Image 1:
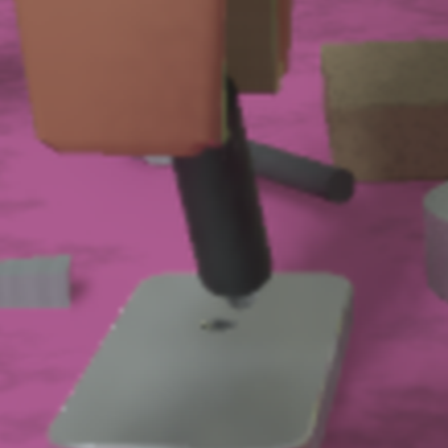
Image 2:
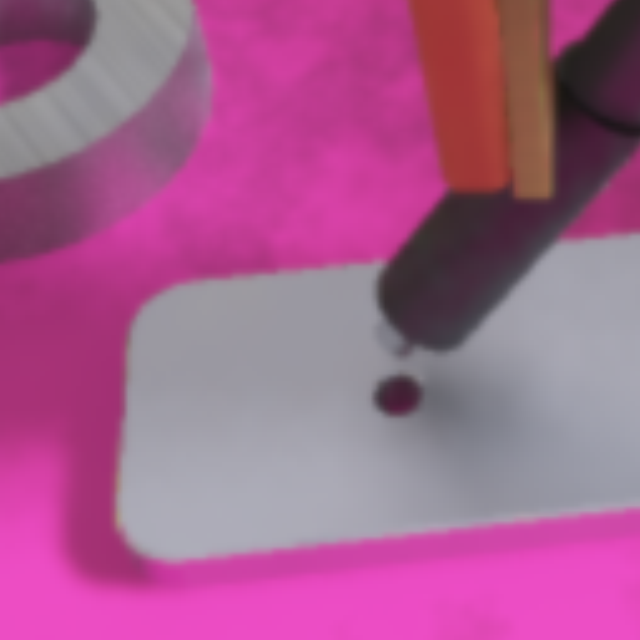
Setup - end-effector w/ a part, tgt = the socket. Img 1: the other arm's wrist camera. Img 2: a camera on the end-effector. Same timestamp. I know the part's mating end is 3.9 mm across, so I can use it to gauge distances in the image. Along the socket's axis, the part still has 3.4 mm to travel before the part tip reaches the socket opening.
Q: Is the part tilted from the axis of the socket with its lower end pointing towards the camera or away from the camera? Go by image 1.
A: away
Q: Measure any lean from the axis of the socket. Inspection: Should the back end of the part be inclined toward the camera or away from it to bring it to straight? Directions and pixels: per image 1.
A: The back end should be inclined 33° away from the camera.
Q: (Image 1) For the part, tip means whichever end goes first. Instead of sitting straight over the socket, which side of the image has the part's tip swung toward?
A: Right
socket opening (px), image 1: (218, 324)
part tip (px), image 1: (242, 297)
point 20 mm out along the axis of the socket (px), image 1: (210, 157)
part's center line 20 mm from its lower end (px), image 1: (215, 179)
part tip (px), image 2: (395, 338)
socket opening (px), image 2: (398, 393)
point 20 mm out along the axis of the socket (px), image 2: (369, 233)
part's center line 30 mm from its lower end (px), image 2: (590, 111)
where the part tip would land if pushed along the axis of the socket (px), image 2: (400, 363)
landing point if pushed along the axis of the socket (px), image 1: (243, 325)
